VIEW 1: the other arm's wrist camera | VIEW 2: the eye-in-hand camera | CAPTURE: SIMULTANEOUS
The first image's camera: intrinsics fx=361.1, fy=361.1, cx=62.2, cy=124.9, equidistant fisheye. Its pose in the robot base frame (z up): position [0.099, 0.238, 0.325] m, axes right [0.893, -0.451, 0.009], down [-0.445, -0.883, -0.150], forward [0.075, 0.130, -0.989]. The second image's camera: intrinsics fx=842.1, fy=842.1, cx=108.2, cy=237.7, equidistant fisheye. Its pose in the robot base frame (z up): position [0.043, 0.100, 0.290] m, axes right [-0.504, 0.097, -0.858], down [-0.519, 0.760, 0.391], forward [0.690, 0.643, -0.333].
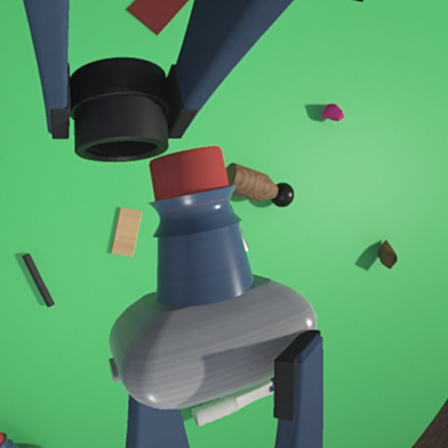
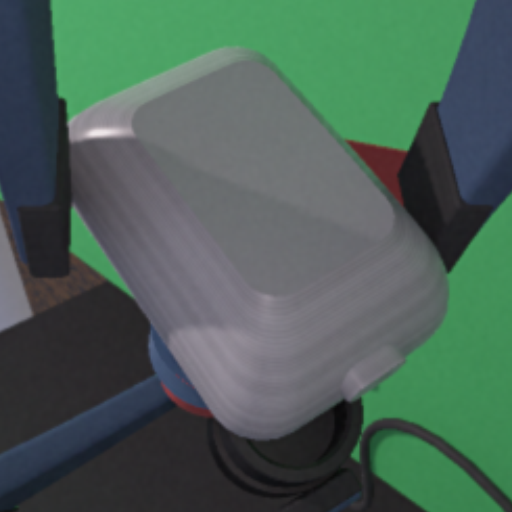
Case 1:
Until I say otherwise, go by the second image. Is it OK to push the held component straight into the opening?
Not yet. Swing the held component's back end 9.2 deg toward the bottom of the picture, pivoting on its leading end. Shift the held component 17.6 mm to the right and 8.7 mm toward the bottom of the picture. Then guide it straight in.
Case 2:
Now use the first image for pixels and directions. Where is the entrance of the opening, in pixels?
[121, 151]
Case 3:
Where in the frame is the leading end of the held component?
[184, 154]
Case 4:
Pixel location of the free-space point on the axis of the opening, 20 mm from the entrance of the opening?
[124, 217]
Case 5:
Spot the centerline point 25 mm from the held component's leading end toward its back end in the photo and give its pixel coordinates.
[199, 241]
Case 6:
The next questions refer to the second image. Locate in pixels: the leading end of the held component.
[211, 368]
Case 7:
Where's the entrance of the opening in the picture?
[296, 411]
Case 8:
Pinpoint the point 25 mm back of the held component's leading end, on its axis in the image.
[225, 314]
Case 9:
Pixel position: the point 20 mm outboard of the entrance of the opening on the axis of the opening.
[318, 393]
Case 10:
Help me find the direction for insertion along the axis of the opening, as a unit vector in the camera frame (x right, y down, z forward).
[0.01, 0.37, 0.93]
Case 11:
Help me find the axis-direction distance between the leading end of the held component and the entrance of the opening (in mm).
3.8 mm
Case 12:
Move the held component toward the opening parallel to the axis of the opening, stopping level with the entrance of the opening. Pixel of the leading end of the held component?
[209, 372]
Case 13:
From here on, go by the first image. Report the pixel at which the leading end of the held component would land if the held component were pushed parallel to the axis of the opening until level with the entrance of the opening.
[183, 141]
